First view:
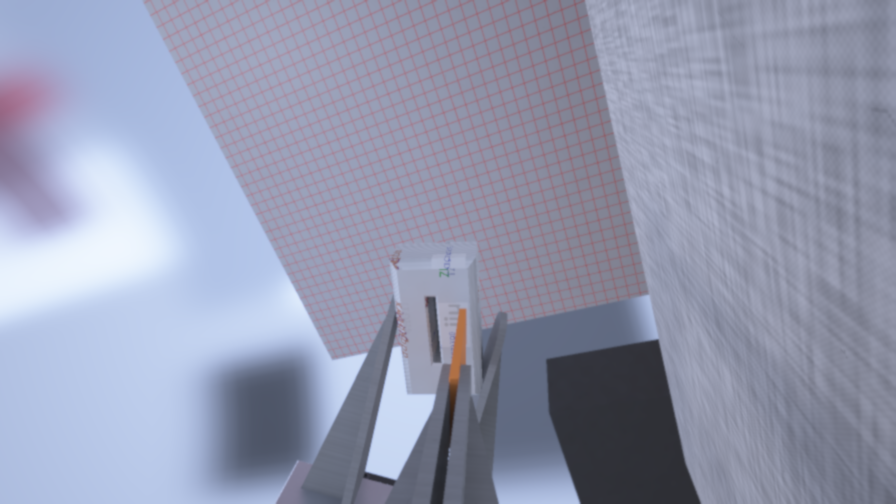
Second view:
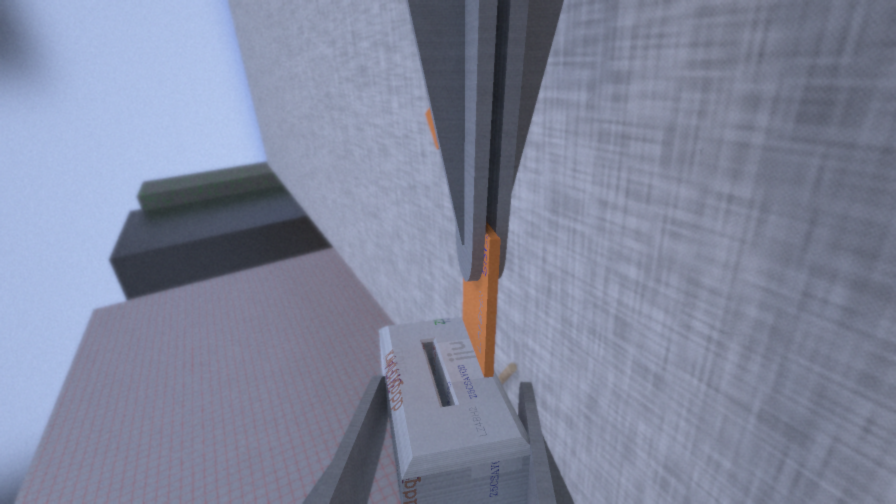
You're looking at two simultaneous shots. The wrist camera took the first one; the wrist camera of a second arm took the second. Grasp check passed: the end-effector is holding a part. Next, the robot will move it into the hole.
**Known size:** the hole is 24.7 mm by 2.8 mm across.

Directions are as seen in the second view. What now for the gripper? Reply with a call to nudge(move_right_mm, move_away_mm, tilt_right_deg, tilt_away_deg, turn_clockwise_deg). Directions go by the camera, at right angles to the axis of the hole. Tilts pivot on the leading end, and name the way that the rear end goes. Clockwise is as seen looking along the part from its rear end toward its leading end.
nudge(-9.3, -1.9, 0, 0, -4)
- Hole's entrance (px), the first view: (434, 331)
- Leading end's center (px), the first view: (462, 342)
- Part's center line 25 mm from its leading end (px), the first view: (456, 399)
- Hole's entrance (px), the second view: (437, 368)
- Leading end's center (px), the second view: (476, 345)
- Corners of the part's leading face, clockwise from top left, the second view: (462, 319), (470, 319), (493, 377), (484, 378)
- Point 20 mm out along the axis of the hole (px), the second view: (436, 295)
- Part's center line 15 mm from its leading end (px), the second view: (478, 290)
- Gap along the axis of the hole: 5.4 mm
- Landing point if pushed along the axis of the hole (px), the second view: (475, 364)
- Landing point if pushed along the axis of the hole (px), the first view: (463, 332)
